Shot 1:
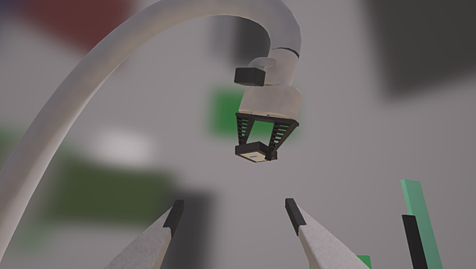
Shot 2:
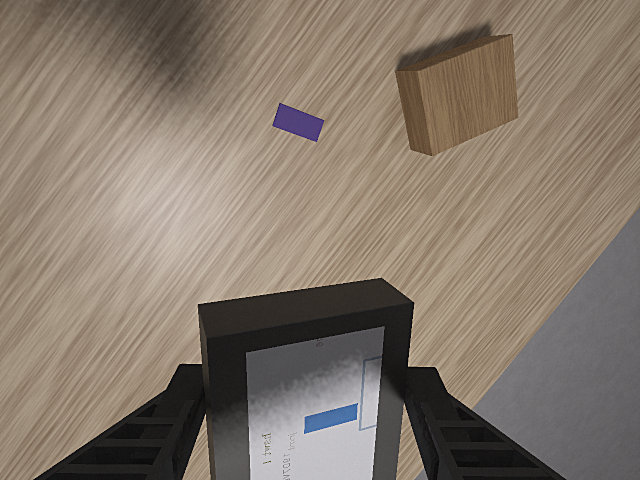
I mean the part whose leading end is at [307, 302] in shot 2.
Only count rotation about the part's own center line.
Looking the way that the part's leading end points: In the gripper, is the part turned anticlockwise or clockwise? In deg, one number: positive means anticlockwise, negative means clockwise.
-20.7
